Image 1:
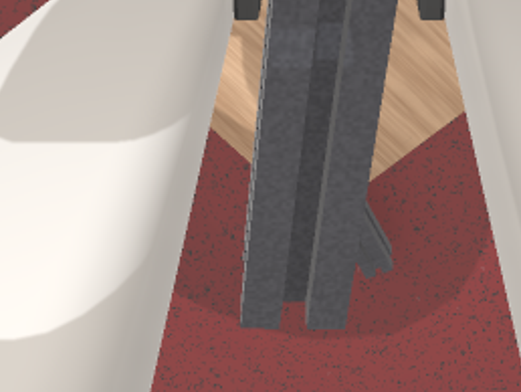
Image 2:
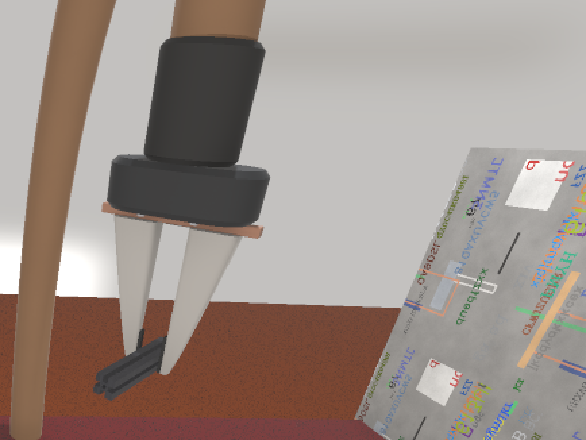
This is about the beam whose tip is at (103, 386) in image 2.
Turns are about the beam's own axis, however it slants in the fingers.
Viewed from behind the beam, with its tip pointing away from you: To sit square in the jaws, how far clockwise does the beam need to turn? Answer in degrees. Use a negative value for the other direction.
5
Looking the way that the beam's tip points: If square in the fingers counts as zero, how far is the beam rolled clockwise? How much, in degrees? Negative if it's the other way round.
-5
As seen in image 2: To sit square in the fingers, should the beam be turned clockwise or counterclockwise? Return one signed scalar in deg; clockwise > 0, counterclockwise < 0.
-5
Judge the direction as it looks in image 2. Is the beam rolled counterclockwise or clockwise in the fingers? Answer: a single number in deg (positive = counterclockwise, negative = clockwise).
-5
